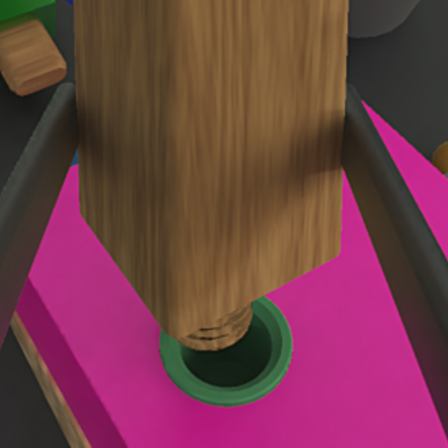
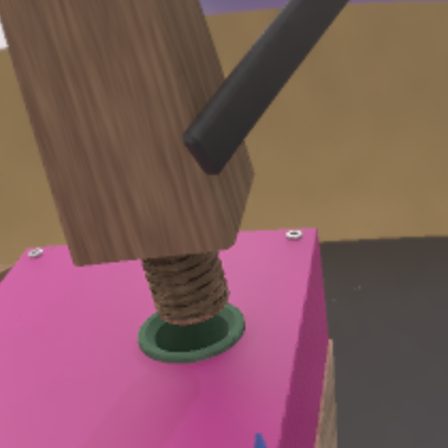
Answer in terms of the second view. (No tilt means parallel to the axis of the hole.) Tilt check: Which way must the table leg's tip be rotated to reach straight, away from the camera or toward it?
The tip must be rotated 3° toward the camera.
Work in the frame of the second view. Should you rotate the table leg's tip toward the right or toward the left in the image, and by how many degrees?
Toward the left, 4°
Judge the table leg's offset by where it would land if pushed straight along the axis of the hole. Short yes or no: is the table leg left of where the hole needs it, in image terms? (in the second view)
No
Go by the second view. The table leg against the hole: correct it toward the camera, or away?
away
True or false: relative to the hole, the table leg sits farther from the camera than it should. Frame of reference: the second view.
False
